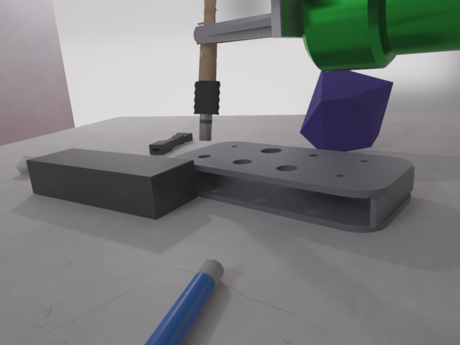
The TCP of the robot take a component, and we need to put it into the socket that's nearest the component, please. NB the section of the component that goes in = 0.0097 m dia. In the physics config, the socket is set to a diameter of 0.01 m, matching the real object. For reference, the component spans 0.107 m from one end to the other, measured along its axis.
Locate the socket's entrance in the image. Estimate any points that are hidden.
(204, 156)

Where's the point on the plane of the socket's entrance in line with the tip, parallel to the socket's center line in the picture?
(206, 155)

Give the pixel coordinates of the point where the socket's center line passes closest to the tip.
(203, 141)

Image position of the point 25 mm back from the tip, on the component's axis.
(206, 108)

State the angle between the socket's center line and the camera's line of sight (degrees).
76

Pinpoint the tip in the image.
(205, 140)

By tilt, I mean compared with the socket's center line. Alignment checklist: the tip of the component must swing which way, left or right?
right

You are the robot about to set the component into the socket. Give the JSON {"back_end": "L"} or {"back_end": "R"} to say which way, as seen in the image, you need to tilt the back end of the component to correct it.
{"back_end": "L"}

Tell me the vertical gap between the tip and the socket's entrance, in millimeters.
12

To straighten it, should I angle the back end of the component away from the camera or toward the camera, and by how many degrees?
Toward the camera, 9 degrees

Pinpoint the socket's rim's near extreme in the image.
(204, 157)

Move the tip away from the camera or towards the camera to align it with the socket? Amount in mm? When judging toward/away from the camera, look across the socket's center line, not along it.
Hard to tell from this view: probably between 13 mm towards and 1 mm away. I'd look again from closer, or from another side.

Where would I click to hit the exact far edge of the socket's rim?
(204, 154)
